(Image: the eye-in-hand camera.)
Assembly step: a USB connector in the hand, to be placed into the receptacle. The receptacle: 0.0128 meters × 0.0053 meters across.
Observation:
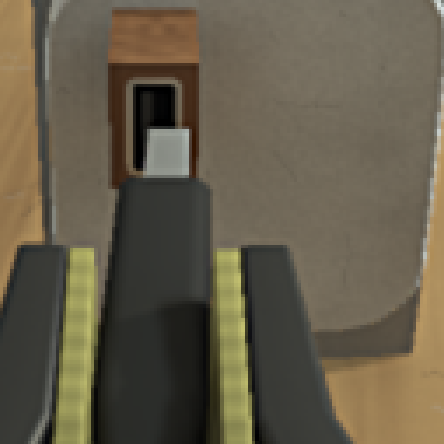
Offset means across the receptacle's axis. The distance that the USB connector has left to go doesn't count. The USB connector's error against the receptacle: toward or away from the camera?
Toward

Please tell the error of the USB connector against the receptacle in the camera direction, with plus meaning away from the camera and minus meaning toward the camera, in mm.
-2 mm

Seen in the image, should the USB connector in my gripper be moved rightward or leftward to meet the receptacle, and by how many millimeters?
Leftward, 2 mm

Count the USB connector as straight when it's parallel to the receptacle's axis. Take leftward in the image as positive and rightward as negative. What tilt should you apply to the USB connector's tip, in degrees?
2°

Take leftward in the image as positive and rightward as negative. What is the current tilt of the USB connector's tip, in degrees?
-2°

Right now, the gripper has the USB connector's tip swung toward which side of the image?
Right
